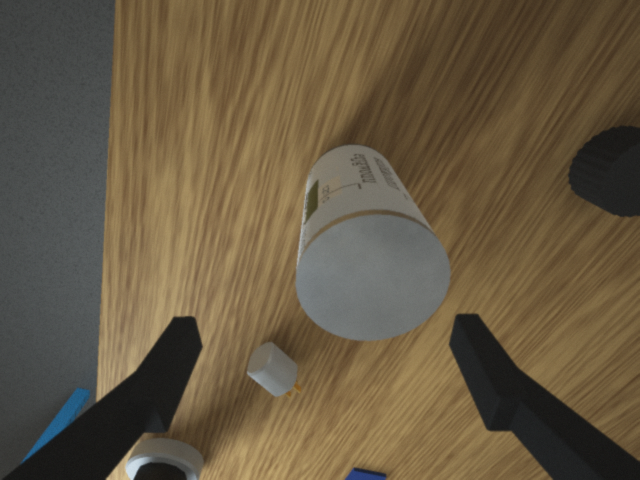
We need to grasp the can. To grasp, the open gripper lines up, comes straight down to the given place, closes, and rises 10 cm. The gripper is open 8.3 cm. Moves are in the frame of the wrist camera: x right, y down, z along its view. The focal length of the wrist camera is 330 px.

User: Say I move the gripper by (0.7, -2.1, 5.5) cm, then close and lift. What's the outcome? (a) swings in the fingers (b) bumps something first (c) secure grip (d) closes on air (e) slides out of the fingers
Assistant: b
